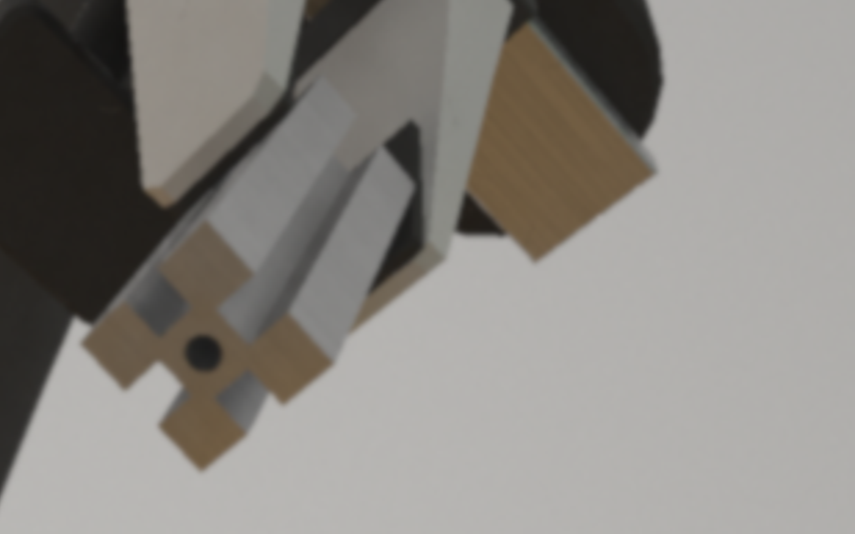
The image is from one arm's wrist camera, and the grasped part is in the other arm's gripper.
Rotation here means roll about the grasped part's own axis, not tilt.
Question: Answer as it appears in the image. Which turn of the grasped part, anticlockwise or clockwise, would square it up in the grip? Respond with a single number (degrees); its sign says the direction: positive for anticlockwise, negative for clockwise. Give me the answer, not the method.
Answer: -0.8

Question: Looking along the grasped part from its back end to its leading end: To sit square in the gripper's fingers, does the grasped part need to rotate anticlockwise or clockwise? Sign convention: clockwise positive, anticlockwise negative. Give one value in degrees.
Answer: -0.8
